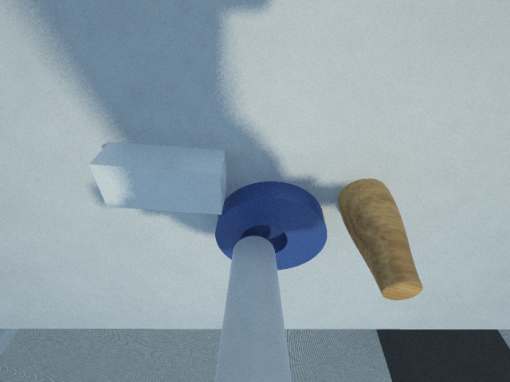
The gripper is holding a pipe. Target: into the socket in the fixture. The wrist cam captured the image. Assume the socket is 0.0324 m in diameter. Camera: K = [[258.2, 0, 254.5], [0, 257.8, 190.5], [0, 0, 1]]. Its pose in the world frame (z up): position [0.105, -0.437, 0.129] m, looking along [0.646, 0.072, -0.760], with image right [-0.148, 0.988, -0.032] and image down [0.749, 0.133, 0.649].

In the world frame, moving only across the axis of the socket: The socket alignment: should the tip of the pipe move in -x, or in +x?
-x

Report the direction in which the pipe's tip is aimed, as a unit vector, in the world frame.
[0.34, 0.02, -0.94]

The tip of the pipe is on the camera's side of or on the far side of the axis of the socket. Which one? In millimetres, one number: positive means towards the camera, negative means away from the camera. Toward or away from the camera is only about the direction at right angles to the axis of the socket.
-2.2

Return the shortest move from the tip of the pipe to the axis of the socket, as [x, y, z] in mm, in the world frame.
[-3.1, 6.2, 0.0]

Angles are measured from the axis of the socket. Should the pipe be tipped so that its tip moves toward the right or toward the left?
Its tip should move toward the right.

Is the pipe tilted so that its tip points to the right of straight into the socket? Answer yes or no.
no

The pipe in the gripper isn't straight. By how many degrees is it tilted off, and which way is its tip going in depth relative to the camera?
20°, tip away from the camera

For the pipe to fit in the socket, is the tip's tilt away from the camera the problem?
Yes

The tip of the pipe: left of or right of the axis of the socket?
Left

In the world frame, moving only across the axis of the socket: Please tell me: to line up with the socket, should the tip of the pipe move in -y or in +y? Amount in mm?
+y, 6.2 mm
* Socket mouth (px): (263, 240)
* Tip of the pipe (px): (253, 254)
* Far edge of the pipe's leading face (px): (253, 271)
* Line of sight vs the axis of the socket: 51°
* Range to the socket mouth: 18.2 cm
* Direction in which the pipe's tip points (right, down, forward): [0.00, -0.35, 0.94]
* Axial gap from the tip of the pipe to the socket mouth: 9.7 mm
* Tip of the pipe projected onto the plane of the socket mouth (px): (254, 242)
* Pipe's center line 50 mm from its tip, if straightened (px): (250, 334)
